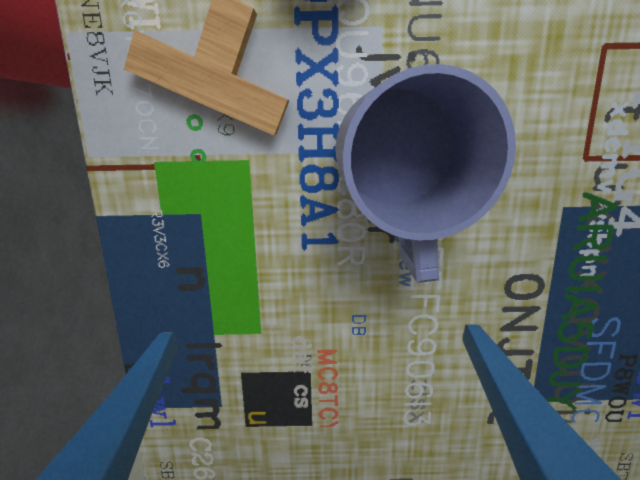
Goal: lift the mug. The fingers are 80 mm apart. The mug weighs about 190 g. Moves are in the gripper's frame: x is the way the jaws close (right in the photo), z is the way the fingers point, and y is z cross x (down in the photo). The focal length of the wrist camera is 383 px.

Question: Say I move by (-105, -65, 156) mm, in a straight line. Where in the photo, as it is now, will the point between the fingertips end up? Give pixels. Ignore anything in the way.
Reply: (117, 39)

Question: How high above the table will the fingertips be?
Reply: 23 mm

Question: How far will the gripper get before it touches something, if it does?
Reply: All the way
